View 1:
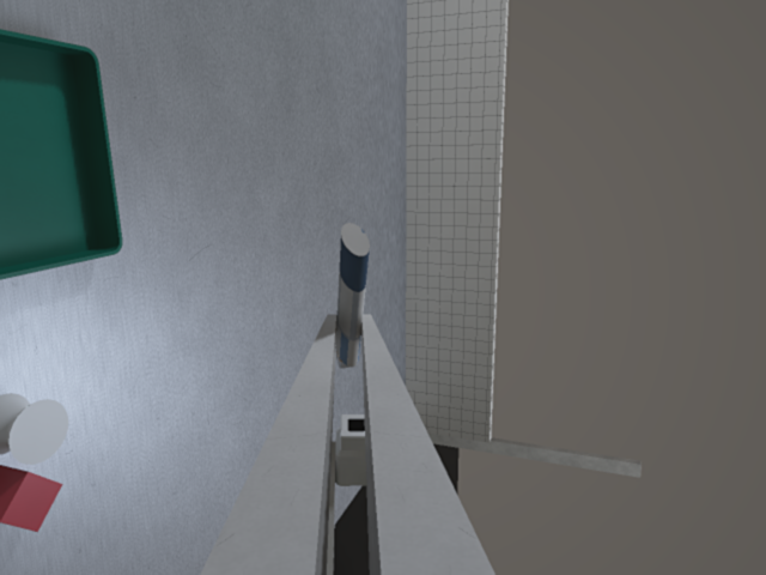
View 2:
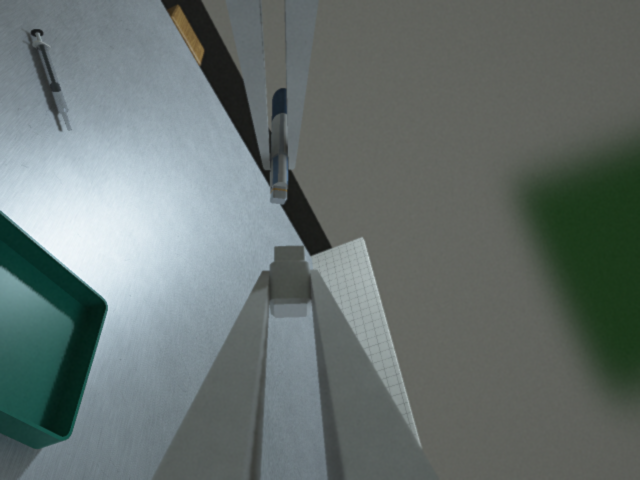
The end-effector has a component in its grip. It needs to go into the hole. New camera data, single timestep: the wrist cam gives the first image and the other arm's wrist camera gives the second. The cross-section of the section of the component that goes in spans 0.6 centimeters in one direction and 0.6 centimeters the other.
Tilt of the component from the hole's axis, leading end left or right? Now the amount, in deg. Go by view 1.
left, 2.0 degrees

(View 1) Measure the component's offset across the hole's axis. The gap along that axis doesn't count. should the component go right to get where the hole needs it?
yes

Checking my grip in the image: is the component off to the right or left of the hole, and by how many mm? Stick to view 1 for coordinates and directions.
Left, 4.2 mm

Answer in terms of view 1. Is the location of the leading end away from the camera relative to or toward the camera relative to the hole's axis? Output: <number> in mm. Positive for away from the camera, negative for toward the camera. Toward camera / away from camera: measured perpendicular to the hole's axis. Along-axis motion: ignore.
1.7

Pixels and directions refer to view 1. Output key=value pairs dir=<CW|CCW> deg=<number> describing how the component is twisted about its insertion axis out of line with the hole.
dir=CCW deg=15.4

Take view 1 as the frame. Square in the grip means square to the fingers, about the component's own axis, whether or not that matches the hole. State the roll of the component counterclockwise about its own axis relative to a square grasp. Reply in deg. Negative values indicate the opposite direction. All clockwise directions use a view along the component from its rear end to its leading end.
14.9

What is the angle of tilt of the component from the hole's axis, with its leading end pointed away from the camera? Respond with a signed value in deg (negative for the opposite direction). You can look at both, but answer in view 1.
14.0

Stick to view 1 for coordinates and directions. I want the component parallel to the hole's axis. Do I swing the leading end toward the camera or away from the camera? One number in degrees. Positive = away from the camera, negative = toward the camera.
-14.0
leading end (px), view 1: (346, 360)
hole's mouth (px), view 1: (356, 424)
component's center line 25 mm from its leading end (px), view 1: (350, 307)
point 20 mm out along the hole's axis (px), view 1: (358, 380)
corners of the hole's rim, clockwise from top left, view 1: (347, 418), (365, 418), (366, 431), (347, 431)
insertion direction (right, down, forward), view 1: [-0.06, 0.87, 0.49]
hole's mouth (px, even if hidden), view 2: (289, 253)
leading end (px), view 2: (278, 201)
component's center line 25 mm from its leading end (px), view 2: (279, 148)
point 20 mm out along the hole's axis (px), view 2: (288, 211)
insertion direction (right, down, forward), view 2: [0.06, 0.84, -0.54]
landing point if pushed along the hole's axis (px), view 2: (278, 255)
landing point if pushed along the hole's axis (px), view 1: (344, 421)

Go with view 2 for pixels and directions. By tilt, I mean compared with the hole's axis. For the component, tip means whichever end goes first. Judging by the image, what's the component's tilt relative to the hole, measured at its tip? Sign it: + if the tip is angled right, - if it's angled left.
-1.5°

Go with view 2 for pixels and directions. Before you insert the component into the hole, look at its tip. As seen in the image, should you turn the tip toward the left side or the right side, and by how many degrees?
The right side, 1.5 degrees
